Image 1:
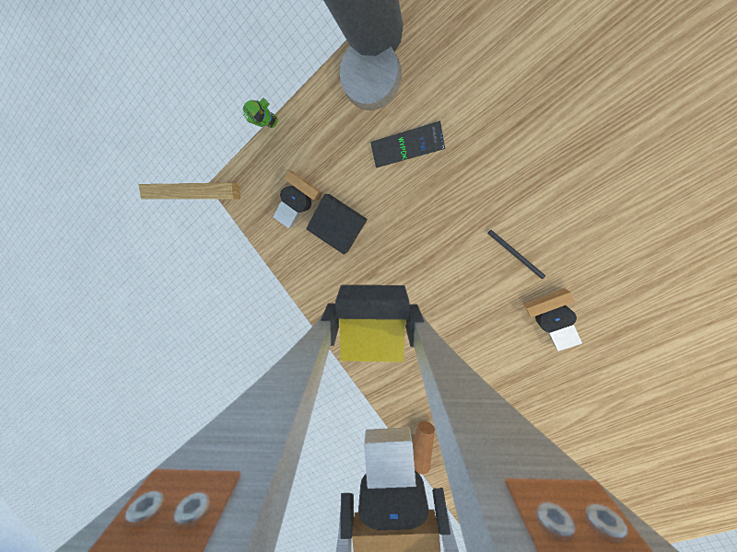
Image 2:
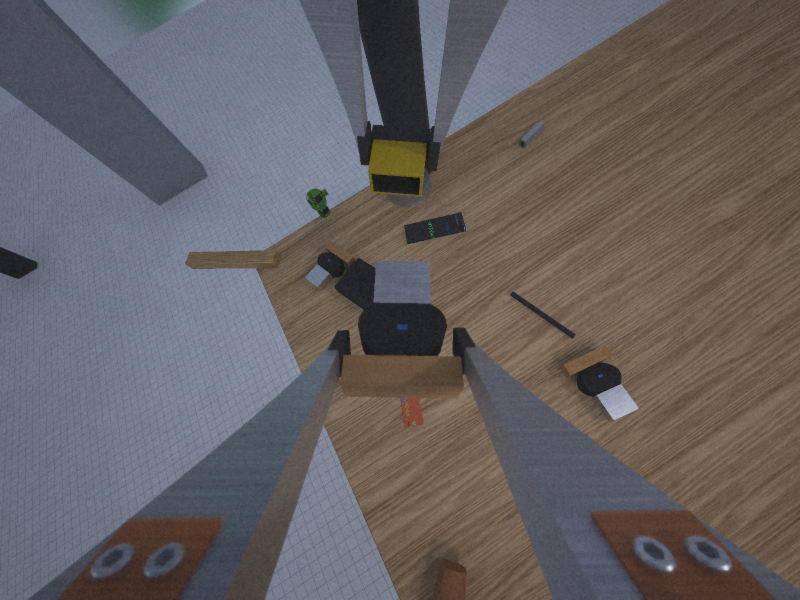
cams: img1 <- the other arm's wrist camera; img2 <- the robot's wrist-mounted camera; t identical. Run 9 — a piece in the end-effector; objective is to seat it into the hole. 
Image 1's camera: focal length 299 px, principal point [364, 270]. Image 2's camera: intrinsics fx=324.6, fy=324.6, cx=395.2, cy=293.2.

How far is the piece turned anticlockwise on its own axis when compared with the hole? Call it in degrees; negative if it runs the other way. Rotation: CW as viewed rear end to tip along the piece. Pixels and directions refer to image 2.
0
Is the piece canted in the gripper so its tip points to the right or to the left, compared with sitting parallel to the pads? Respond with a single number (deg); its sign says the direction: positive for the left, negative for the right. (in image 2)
-2
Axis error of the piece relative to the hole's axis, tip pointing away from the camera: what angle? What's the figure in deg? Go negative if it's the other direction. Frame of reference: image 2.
15
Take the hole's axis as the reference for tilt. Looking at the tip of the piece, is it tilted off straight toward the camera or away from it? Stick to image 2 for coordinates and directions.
Away
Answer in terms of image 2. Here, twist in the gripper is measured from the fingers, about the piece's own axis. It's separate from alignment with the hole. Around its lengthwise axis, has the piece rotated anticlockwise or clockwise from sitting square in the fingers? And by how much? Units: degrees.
Clockwise, 1°
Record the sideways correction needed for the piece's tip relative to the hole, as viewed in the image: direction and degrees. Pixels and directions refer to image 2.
Right, 4°
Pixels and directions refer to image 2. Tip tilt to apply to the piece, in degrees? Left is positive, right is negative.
-4°
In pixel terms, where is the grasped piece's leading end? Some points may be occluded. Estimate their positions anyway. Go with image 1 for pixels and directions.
[387, 434]
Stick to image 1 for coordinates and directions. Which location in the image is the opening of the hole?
[372, 351]
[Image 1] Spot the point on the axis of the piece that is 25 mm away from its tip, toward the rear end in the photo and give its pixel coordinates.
[390, 476]
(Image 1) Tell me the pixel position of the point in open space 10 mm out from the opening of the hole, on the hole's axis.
[372, 368]
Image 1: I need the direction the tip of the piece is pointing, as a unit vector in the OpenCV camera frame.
[-0.08, -1.00, -0.03]
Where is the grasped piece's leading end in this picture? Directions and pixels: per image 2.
[402, 269]
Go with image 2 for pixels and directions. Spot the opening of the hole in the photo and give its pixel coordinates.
[395, 184]
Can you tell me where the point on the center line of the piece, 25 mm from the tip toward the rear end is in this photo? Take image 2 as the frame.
[402, 309]
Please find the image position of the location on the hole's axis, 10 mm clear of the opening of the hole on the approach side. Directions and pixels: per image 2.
[394, 198]
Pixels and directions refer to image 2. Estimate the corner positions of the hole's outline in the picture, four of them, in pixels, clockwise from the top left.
[371, 173], [420, 177], [418, 195], [373, 191]
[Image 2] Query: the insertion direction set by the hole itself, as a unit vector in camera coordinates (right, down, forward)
[0.11, -0.93, 0.35]
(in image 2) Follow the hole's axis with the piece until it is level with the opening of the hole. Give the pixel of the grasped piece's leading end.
[411, 185]
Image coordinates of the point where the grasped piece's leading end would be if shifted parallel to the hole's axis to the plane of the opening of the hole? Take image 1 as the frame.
[389, 352]
